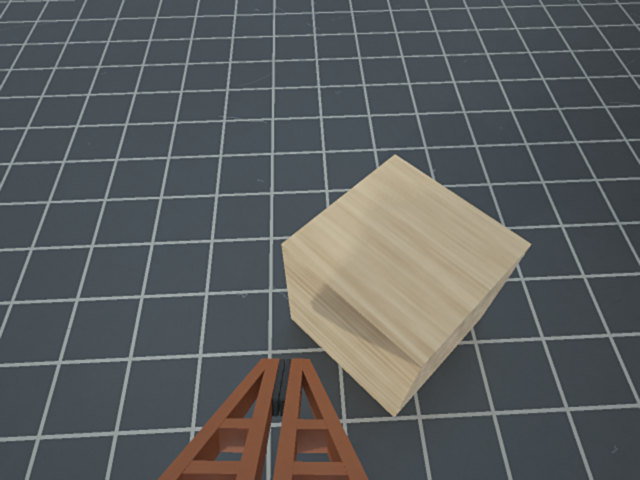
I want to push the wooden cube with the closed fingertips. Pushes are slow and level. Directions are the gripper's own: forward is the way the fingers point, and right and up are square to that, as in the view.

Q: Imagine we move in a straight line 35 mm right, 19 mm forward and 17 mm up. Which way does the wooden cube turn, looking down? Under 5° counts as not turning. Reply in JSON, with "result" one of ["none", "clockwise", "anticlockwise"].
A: {"result": "anticlockwise"}
